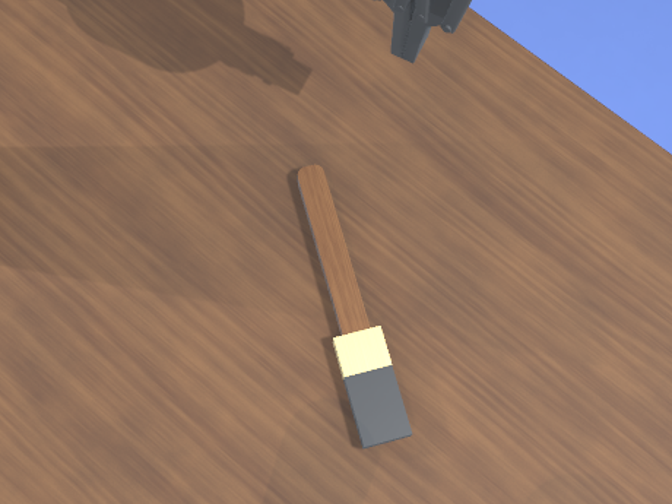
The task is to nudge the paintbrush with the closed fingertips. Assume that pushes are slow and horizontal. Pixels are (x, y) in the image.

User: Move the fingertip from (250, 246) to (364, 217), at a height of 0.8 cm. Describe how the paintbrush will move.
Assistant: It slides, and turns clockwise by about 25° (seen from above).
